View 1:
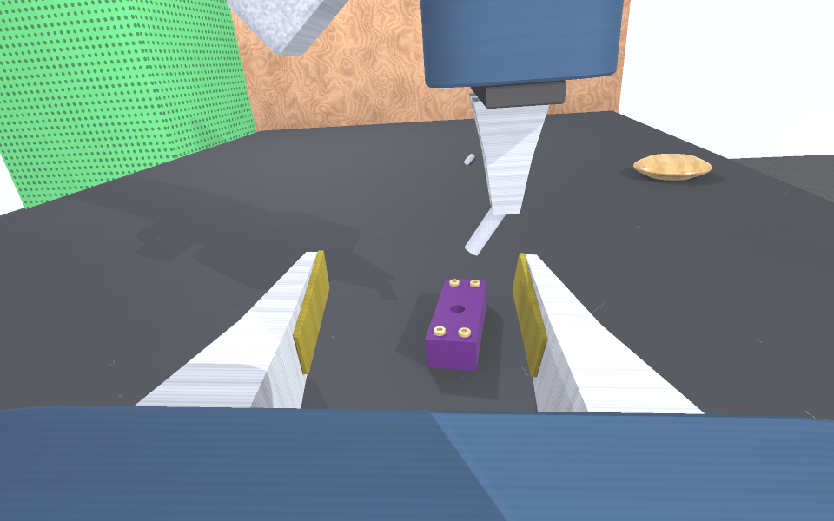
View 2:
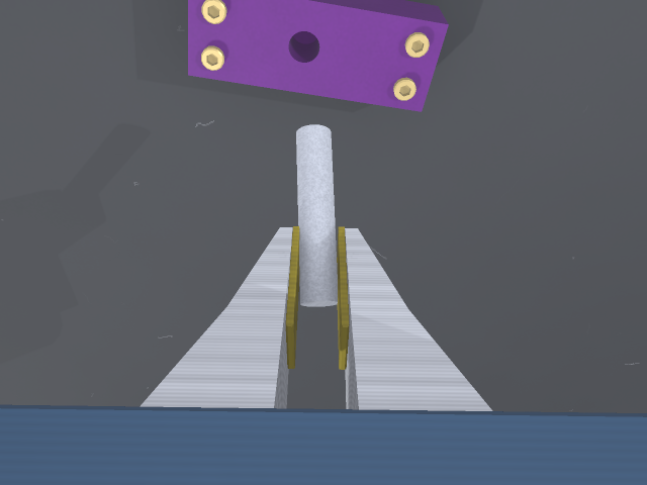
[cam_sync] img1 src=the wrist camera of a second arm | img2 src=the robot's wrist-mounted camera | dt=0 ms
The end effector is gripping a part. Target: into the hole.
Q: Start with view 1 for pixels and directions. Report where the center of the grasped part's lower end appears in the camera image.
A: (471, 250)

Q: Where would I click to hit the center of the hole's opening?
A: (457, 308)

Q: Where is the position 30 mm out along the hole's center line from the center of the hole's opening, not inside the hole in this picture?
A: (454, 245)

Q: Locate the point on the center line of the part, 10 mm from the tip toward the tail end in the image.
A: (484, 231)

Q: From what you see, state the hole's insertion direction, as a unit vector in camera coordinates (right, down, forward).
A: [0.07, 0.91, 0.41]

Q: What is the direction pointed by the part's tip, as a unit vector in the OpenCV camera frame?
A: [-0.51, 0.79, 0.34]

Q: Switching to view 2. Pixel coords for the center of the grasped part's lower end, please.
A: (313, 133)

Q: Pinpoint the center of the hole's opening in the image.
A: (304, 47)

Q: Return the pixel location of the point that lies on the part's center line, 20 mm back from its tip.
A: (317, 236)

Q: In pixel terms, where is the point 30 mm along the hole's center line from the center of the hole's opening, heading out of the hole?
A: (298, 108)

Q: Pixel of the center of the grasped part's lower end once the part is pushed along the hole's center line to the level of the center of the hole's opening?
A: (315, 77)

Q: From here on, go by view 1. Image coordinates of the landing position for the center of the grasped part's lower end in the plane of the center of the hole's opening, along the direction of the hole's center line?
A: (472, 305)

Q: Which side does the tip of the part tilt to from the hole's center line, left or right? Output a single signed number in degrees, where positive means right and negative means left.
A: -34.4

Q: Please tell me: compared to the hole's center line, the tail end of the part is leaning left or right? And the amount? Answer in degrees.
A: 34.4° right

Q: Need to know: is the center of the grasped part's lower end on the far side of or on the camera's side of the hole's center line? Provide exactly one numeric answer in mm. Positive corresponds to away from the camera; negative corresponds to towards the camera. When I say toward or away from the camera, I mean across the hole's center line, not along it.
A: 3

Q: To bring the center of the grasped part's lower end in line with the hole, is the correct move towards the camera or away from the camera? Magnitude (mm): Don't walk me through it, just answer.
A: 3 mm towards

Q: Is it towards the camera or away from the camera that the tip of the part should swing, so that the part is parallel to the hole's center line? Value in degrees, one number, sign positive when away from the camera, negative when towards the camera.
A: 3.9

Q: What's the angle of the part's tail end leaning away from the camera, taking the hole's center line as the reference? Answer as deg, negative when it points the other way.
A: 3.9
